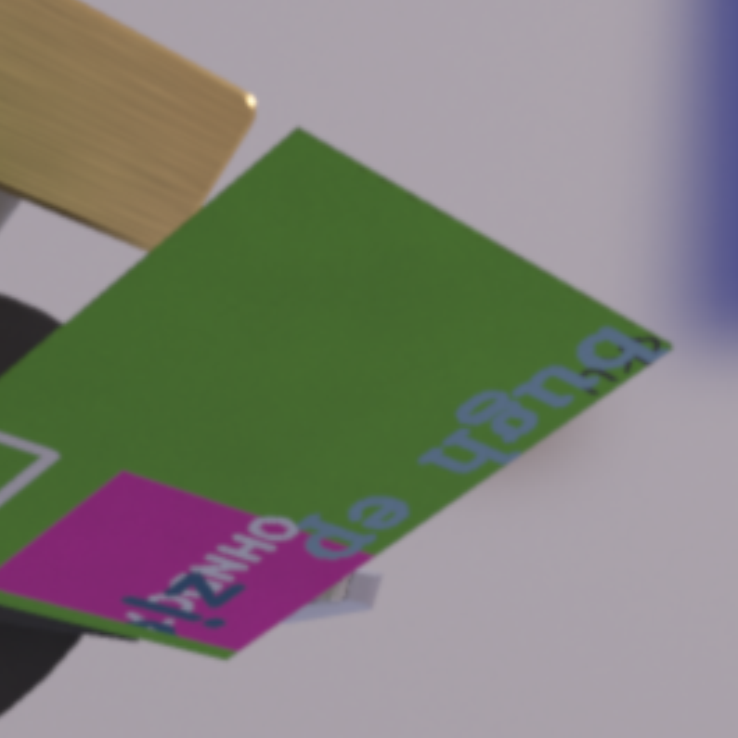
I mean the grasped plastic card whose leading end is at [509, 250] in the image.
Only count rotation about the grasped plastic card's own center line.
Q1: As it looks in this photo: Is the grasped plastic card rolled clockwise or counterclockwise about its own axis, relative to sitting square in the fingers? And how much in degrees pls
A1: Clockwise, 5°
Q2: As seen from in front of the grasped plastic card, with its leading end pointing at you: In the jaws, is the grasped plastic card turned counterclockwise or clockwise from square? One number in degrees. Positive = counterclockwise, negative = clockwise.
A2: -5
